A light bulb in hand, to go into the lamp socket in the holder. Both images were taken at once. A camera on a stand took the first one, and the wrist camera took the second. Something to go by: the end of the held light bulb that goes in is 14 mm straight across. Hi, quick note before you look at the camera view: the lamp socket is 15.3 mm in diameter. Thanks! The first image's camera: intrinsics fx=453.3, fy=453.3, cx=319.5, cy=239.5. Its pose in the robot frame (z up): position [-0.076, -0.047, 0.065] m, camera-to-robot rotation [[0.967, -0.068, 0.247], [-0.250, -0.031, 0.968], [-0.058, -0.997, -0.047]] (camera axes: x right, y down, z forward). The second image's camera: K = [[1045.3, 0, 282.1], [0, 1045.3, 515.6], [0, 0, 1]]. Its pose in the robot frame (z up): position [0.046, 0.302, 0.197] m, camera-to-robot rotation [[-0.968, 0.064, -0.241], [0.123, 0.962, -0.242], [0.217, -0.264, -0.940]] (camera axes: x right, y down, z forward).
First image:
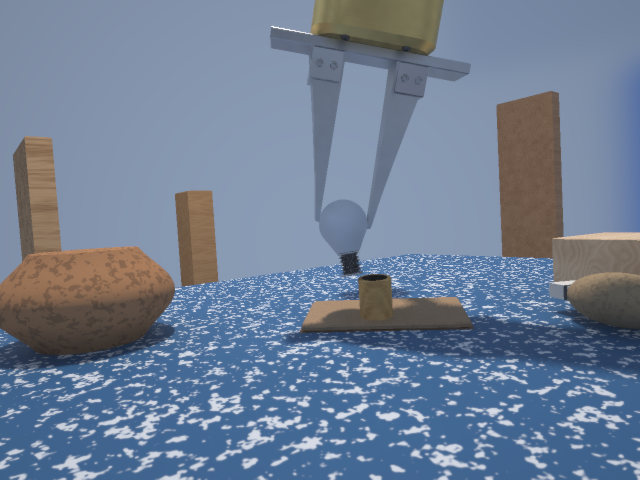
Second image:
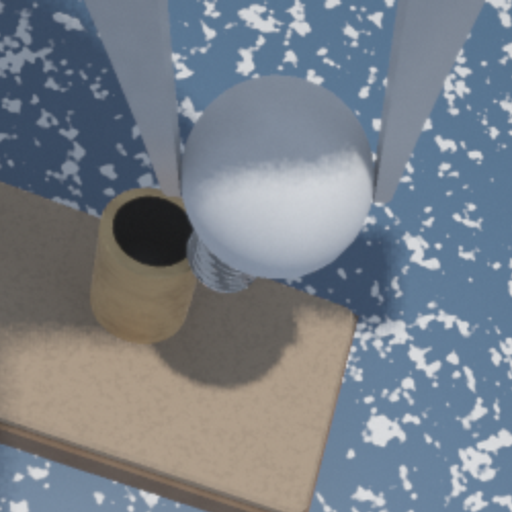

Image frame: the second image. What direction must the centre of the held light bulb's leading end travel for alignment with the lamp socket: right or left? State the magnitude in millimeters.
left, 13.0 mm

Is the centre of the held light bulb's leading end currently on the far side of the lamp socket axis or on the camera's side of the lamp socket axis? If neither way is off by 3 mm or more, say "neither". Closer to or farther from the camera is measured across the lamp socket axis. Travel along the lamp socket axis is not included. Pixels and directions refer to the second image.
neither

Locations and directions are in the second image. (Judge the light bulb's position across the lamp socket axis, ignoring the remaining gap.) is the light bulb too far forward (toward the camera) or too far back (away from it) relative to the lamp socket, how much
too far forward, 2.4 mm

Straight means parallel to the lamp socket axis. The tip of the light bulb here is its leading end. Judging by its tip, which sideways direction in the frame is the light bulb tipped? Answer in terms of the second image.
Left

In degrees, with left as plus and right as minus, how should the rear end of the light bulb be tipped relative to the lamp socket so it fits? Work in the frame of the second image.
+7°

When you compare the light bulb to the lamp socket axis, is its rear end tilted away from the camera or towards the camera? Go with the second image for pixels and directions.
towards
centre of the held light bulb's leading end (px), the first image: (352, 275)
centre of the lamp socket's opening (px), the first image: (374, 277)
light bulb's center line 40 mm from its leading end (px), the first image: (340, 209)
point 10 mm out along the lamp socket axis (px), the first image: (373, 261)
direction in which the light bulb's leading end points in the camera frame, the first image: [0.18, 0.98, -0.05]
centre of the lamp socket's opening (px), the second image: (154, 231)
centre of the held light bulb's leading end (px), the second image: (223, 257)
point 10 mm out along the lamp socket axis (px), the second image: (162, 195)
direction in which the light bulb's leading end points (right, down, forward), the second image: [-0.32, 0.15, 0.94]
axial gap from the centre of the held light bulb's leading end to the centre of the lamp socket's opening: 1.6 mm
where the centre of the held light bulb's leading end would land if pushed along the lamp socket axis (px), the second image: (221, 263)
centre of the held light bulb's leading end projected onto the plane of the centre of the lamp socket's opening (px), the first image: (352, 277)

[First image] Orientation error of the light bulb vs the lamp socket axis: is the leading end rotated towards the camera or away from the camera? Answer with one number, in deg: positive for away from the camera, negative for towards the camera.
-11

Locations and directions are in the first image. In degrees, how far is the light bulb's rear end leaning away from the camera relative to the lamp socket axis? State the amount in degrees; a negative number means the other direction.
11
